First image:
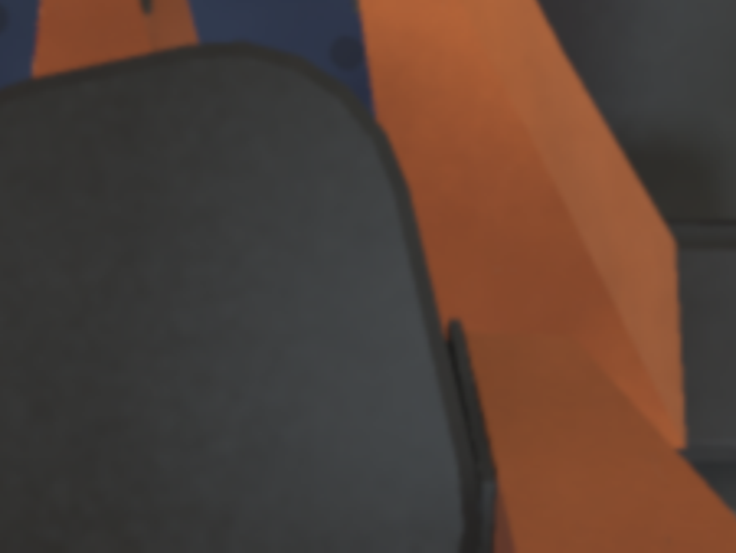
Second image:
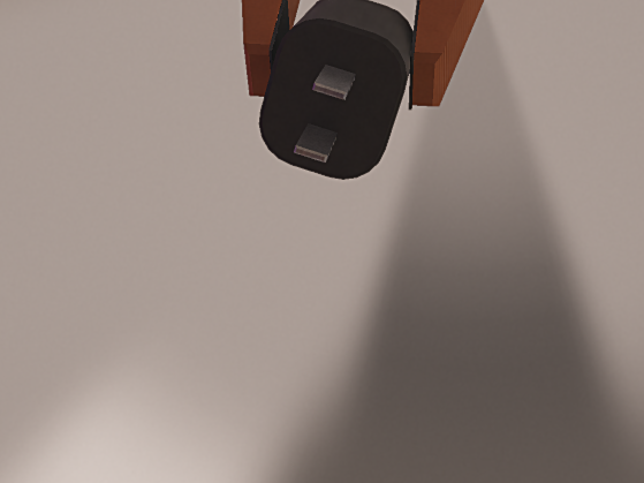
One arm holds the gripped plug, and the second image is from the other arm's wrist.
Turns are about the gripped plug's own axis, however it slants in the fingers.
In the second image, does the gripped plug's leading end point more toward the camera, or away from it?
toward
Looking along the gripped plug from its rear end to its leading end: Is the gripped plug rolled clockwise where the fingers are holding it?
no
